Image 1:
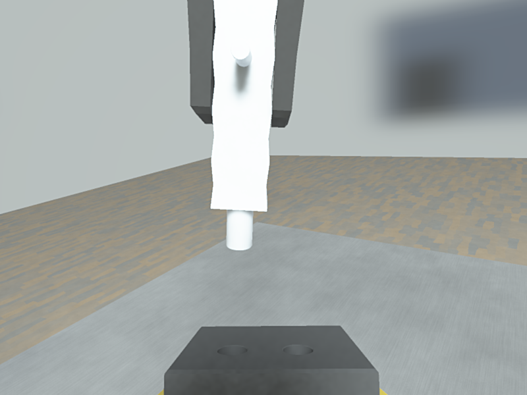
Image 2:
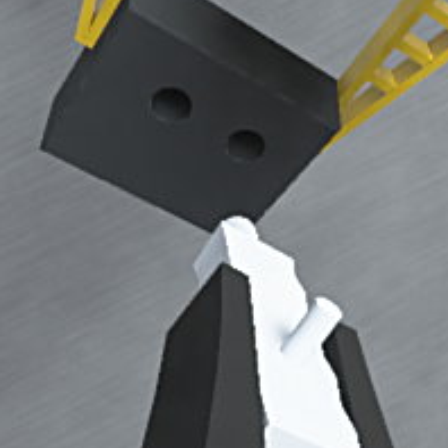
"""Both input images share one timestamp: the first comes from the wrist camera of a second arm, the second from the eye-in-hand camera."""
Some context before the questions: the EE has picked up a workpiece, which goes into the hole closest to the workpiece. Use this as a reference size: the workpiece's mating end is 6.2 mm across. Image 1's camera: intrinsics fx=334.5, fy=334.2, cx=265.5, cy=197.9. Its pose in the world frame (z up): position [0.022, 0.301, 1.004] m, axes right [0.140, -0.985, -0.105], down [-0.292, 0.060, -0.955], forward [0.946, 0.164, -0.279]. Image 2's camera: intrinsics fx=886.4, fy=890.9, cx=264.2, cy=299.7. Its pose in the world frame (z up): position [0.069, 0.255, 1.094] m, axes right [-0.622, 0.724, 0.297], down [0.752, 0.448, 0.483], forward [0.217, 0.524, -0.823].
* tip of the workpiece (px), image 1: [239, 245]
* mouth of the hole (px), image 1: [232, 349]
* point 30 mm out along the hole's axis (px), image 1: [232, 220]
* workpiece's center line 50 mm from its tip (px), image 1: [246, 19]
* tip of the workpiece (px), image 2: [235, 234]
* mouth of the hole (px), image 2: [245, 146]
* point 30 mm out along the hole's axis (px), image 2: [242, 265]
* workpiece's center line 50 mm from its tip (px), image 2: [284, 424]
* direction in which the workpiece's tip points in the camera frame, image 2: [-0.14, -0.48, 0.87]
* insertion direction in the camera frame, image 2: [0.00, -0.73, 0.68]
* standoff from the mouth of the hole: 24 mm
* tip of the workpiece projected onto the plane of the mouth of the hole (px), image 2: [238, 141]
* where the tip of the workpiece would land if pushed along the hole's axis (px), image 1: [239, 350]

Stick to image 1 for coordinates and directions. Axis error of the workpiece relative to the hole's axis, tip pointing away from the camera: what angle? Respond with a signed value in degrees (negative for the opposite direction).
20

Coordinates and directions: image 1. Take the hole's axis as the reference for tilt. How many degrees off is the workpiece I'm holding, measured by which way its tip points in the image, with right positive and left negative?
-2°

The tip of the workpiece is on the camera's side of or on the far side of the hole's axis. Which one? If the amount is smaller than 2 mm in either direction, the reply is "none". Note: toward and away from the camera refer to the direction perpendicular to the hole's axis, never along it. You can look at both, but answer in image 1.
none

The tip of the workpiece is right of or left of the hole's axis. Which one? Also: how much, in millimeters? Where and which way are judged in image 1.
right, 2 mm

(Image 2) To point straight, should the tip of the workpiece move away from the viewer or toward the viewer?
toward

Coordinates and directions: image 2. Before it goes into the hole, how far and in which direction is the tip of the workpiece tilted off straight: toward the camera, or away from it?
18° away from the camera

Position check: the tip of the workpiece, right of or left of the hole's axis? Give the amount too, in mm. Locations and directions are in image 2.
left, 1 mm

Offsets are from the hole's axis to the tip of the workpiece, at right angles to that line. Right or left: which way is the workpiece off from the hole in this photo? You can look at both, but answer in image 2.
It's off to the left.
